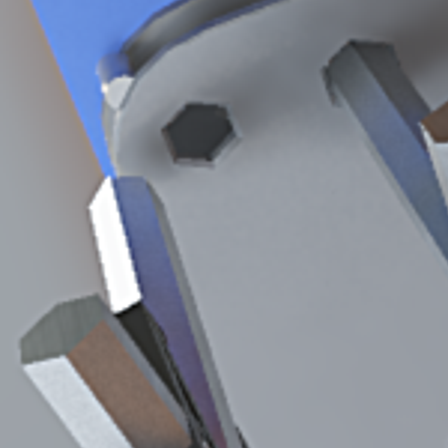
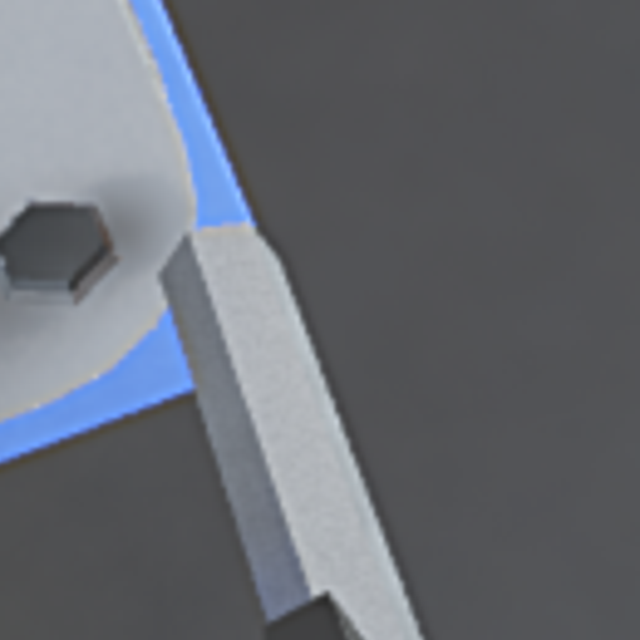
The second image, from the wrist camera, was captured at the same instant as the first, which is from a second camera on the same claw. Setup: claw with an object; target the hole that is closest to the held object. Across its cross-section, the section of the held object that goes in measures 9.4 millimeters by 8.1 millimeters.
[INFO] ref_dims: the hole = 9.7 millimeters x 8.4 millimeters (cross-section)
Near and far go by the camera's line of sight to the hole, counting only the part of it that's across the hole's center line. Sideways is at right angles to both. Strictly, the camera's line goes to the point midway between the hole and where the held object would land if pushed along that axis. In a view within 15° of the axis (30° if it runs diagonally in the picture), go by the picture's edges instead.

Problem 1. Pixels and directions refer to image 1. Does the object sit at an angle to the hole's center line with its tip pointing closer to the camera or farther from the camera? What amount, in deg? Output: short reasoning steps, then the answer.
Tip at (126, 203)
30 mm back along its center line: (155, 309)
If it were straight, that would be at (164, 326)
The difference has a component of 18.1 px closer to the camera
At about 7.37 px/mm, that's 18.1 / 7.37 = 2.5 mm
Its rear end leans asin(2.5 / 30) = 5° that way, so its tip points farther from the camera
Final answer: 5 degrees farther
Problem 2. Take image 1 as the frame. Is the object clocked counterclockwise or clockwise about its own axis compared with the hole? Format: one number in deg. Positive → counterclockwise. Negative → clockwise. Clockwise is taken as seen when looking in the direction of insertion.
12
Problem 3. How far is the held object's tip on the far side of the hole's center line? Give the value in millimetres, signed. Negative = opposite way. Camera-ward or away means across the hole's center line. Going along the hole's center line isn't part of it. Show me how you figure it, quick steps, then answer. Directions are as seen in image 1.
Image 1: tip at (126, 203), hole at (202, 134)
Image 2: tip at (216, 263), hole at (51, 254)
Let g be the gap along the axis, d the offset away from image 1's camera, and s the offset to the right in image 1
s ≈ -12.5 mm
In image 1 it looks 4.7 mm out along the axis: 0.47 g + 0.88 d + 0.05 s = 4.7
In image 2 it looks 3.6 mm out along the axis: 0.55 g - 0.82 d + 0.12 s = 3.6
Solving: g = 10.2 mm, d = 0.6 mm
Final answer: 0.6
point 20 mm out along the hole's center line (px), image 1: (231, 204)
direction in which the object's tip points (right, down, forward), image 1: [0.06, -0.35, 0.94]
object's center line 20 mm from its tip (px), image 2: (275, 431)
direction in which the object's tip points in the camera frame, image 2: [-0.09, -0.60, 0.80]
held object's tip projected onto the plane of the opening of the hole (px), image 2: (194, 195)
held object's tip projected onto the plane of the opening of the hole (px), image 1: (116, 168)
